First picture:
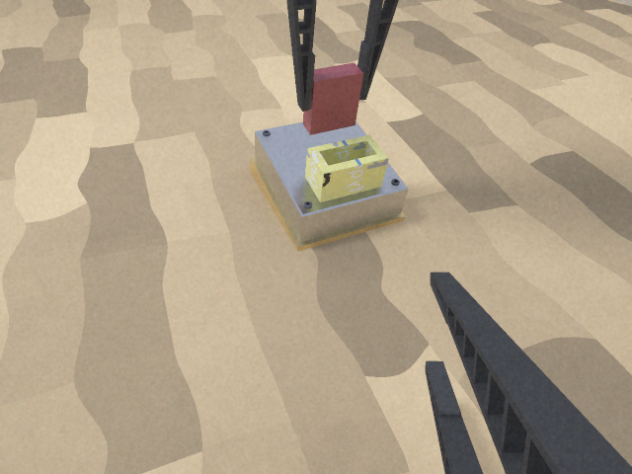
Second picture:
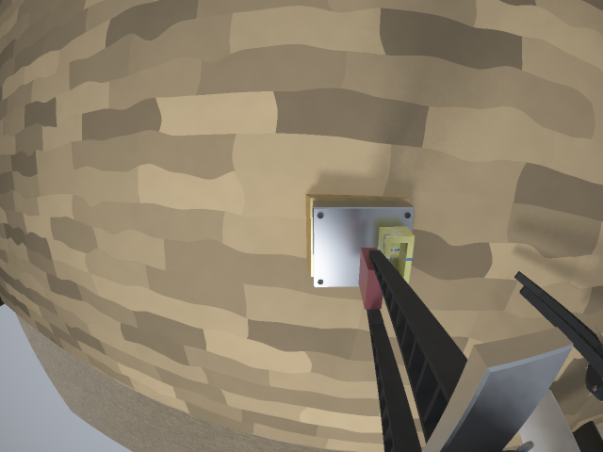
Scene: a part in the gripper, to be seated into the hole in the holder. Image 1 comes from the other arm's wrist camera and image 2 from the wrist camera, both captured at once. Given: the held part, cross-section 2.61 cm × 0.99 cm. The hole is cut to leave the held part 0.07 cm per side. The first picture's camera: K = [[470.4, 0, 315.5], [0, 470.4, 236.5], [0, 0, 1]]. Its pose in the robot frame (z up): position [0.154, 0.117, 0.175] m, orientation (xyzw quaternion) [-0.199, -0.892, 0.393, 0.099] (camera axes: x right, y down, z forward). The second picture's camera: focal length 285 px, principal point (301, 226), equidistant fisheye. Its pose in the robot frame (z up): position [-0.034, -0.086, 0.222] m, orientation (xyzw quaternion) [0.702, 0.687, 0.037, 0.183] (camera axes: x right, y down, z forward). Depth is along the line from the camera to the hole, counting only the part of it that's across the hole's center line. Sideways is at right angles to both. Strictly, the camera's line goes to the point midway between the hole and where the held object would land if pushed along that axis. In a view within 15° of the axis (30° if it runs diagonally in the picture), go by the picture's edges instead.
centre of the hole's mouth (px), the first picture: (348, 152)
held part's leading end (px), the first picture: (329, 125)
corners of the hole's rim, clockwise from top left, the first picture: (319, 151), (366, 140), (377, 154), (328, 165)
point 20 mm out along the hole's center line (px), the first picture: (353, 119)
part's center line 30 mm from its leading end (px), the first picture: (334, 73)
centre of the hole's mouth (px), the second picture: (397, 262)
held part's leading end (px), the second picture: (367, 265)
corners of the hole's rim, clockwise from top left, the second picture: (391, 243), (408, 242), (403, 279), (387, 280)
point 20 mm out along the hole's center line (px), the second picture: (405, 276)
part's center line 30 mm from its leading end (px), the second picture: (374, 289)
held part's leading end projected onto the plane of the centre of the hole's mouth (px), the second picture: (366, 264)
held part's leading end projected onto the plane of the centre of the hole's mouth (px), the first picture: (328, 128)
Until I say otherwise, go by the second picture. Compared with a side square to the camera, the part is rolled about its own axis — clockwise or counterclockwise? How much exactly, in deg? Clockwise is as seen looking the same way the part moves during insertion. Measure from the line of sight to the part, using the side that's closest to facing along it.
clockwise, 20 degrees
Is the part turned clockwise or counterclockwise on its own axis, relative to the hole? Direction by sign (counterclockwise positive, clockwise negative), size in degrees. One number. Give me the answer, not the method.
0
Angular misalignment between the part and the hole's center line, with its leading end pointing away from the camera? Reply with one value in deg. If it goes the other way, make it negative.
0
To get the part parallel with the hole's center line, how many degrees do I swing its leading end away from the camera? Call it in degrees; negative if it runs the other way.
0
